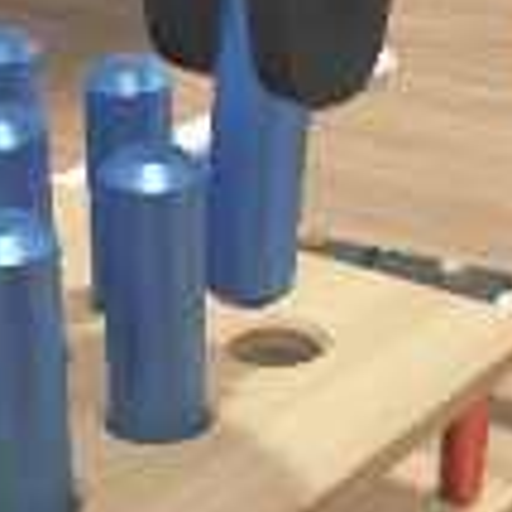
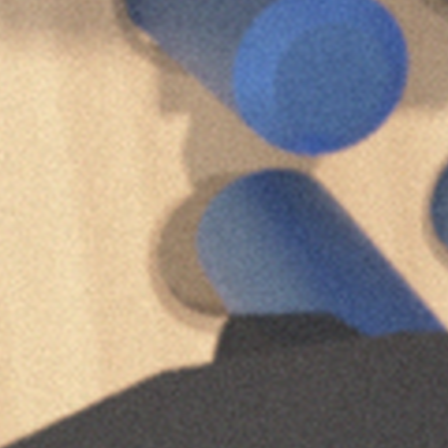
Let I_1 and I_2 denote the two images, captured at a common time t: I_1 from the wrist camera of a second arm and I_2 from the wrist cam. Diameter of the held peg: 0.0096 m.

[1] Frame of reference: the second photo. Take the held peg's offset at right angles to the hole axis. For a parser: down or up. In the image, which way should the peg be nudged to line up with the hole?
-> down
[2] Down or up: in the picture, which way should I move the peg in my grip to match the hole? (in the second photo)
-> down
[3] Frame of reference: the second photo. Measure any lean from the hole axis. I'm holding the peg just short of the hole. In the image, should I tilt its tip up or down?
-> Down
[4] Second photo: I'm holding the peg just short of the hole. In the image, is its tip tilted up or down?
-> Up
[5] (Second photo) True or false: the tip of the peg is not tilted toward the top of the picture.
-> False
